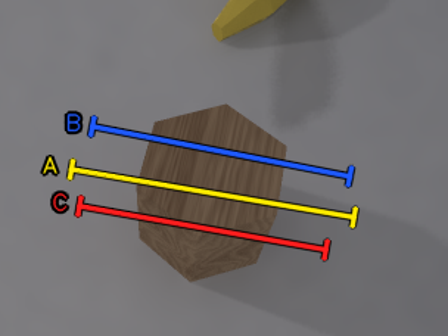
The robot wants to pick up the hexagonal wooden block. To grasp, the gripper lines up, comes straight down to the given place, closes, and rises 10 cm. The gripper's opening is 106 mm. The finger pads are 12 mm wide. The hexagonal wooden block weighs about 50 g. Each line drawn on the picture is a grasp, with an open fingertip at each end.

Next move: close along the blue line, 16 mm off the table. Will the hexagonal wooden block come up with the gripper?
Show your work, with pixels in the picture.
Open fingertips: (92, 126) and (349, 176)
Way in: clear.
The fingers overlap it by 27 mm from their tips.
They only catch its edge, so the first finger pushes it aside.
Answer: No.
